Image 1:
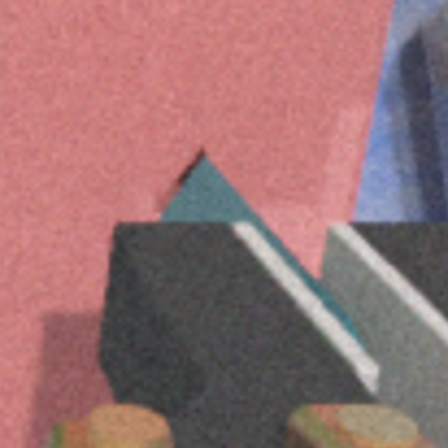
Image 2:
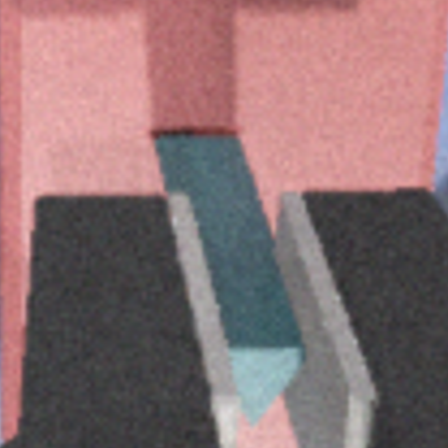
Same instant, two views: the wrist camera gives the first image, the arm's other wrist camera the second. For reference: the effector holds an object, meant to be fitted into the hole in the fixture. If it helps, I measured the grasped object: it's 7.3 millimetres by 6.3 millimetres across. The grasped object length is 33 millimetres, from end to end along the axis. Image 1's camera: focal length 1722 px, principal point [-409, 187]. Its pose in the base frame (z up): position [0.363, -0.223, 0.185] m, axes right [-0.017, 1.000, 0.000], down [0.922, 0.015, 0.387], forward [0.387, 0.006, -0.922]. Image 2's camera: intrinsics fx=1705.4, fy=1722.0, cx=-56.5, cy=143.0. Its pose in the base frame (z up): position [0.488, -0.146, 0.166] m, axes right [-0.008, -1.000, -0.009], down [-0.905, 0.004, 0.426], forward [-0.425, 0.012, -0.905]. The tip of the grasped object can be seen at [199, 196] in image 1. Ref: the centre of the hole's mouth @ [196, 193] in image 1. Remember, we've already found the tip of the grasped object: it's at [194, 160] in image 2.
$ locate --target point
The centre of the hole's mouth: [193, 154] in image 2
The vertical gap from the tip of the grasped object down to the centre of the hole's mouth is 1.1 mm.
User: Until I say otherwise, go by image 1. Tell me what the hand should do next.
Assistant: It's lined up and straight, so guide it straight in.
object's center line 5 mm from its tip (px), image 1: [217, 218]
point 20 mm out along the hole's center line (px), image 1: [273, 286]
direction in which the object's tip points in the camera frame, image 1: [0.00, -0.39, 0.92]
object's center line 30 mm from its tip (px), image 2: [249, 354]
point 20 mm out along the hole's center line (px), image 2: [226, 272]
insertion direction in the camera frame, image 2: [0.01, -0.43, 0.90]
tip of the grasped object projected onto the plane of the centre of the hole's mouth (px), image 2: [193, 154]
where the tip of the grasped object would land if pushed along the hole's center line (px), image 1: [196, 192]
